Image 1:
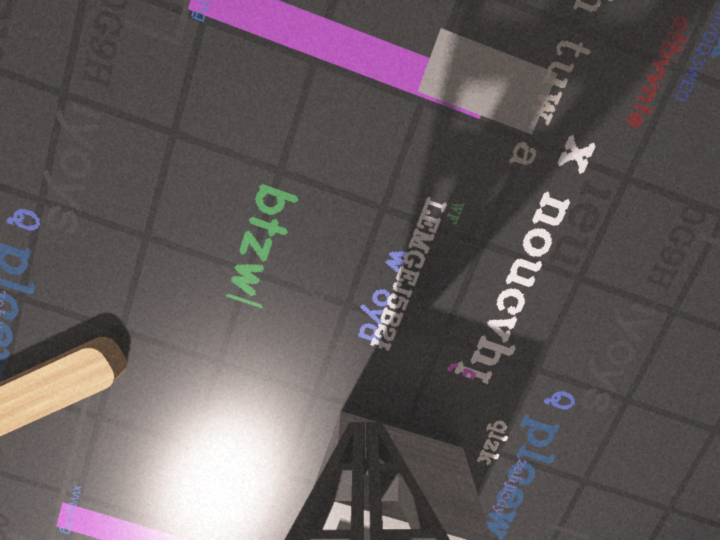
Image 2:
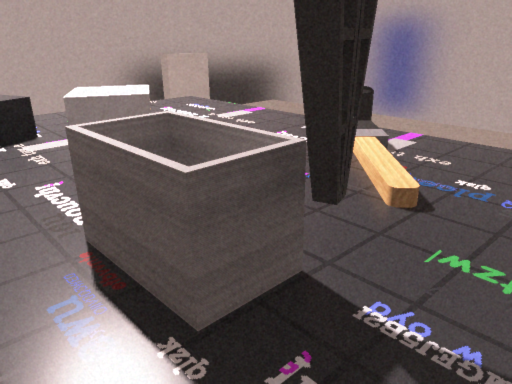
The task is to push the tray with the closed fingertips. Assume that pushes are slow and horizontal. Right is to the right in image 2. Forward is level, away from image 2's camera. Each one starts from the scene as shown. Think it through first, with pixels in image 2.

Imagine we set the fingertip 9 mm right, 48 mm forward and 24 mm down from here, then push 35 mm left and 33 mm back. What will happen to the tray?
Center of mass: (181, 205)
Path: (329, 207) to (258, 239)
Looking along the push, its line passes 35 mm left of the center of mass.
Pushing on the left turns it clockwise.
Answer: It slides, and turns clockwise by about 25° (seen from above).

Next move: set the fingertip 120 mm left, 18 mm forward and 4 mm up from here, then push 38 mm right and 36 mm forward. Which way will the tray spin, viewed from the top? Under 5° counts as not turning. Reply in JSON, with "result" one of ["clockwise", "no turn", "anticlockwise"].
Center of mass: (181, 205)
Path: (19, 175) to (139, 150)
Looking along the push, its line passes 33 mm left of the center of mass.
Pushing on the left turns it clockwise.
Answer: {"result": "clockwise"}
